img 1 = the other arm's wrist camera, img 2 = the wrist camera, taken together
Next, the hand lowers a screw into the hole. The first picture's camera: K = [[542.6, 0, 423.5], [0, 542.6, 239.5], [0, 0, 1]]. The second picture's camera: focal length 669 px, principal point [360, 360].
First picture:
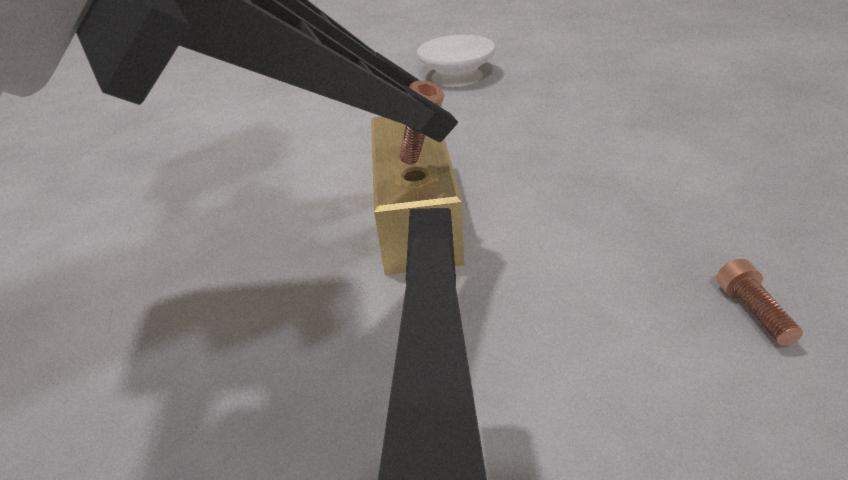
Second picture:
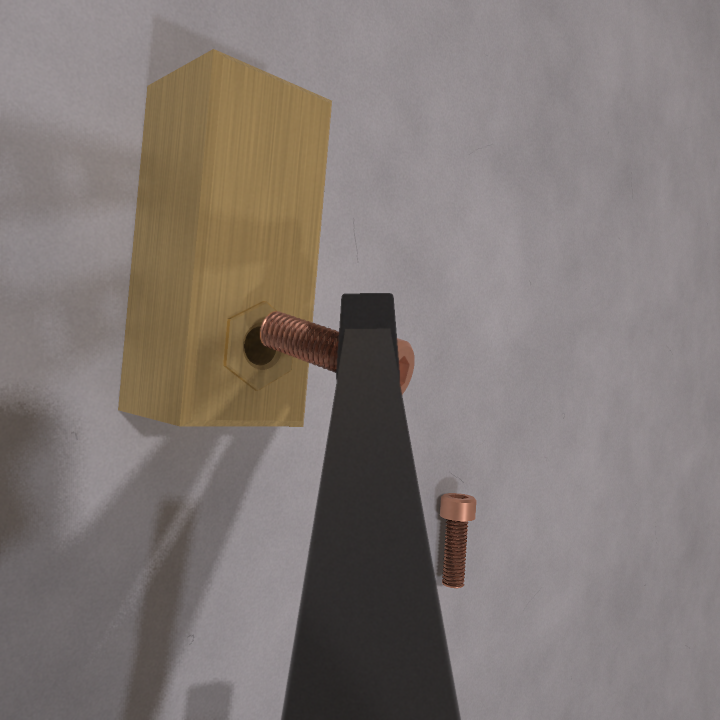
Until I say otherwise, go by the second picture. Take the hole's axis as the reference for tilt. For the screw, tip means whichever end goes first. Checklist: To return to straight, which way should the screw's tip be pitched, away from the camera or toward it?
The tip should be pitched 16.4° away from the camera.
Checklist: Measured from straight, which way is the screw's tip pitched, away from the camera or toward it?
The tip is pitched 16.4° toward the camera.
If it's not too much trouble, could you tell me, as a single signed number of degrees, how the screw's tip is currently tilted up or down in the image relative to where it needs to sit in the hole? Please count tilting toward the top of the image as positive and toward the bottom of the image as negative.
+13.7°
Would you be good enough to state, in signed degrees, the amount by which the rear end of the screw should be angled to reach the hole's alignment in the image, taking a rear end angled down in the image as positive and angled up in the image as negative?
-13.7°
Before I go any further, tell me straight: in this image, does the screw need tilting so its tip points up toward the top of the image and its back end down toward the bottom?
No
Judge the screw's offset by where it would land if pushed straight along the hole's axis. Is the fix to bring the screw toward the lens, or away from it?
Away from the lens, 1.5 mm.
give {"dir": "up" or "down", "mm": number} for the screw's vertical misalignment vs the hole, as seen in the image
{"dir": "up", "mm": 3.7}
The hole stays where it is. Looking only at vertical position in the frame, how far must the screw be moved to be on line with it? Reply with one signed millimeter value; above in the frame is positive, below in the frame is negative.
-3.7 mm
